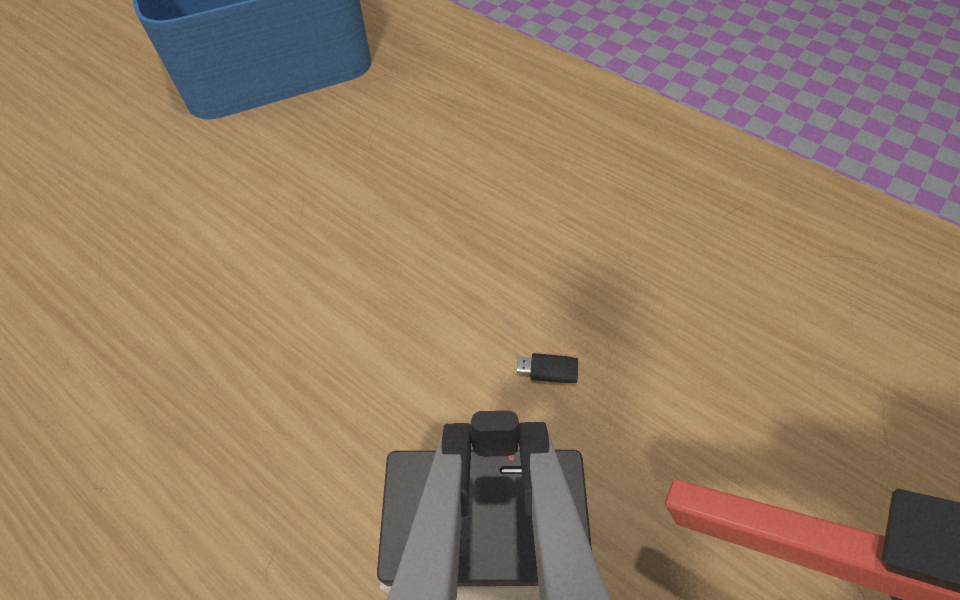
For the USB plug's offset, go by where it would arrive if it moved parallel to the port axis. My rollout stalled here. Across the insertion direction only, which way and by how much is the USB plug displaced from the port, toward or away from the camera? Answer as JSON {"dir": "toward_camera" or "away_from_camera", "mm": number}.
{"dir": "toward_camera", "mm": 1.4}

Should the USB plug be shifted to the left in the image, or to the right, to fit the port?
It should be shifted to the right.

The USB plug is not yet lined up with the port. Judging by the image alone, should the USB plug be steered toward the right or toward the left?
Toward the right
